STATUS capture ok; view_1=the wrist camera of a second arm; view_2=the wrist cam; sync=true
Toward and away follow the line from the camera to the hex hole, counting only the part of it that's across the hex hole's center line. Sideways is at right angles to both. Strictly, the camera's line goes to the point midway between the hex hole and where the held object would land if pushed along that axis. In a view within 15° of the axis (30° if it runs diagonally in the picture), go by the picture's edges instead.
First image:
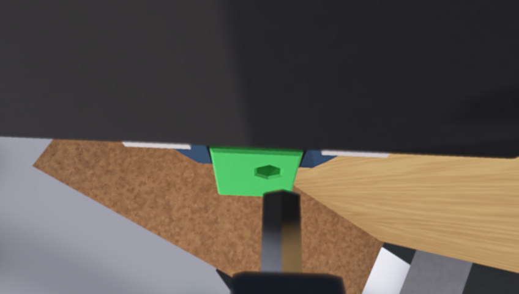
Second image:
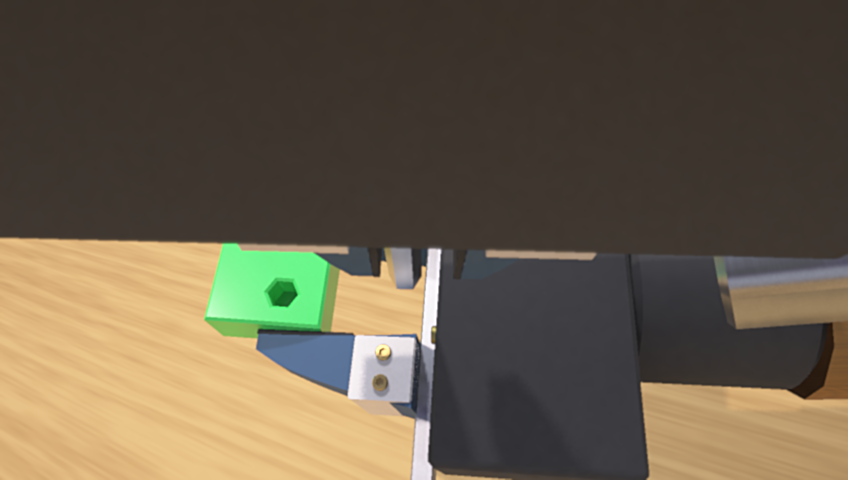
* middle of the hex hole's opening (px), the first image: x=268, y=172
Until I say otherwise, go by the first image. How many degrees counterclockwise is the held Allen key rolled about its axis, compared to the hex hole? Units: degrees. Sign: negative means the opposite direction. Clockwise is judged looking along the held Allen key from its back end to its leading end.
+3.0
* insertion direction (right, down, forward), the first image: [0.03, -0.86, 0.52]
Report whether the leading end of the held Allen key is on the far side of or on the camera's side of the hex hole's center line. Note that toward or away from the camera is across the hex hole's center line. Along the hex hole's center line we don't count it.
camera's side
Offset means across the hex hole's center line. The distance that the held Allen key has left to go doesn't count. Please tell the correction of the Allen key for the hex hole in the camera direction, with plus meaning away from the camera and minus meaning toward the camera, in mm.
+37.0 mm
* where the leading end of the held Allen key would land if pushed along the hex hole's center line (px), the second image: x=406, y=305
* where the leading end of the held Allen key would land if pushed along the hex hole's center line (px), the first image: x=281, y=102
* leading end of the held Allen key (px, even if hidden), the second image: x=405, y=276
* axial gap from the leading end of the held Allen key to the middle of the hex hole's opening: 23.8 mm
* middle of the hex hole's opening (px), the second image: x=282, y=293
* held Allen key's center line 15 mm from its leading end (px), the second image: x=403, y=253
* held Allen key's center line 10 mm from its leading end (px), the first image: x=281, y=246
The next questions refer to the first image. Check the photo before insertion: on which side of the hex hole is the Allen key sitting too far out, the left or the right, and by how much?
The right, 3.2 mm
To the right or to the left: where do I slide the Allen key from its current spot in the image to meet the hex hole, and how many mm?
To the left, 3.2 mm
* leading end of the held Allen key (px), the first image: x=281, y=195
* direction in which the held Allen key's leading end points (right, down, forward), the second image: [0.00, 0.42, 0.91]
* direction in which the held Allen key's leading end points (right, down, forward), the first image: [0.03, -0.87, 0.49]
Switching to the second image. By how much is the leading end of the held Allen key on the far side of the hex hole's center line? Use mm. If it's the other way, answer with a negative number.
-17.0
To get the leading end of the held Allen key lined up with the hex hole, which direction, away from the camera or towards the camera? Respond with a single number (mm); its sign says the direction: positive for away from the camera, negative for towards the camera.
+17.0
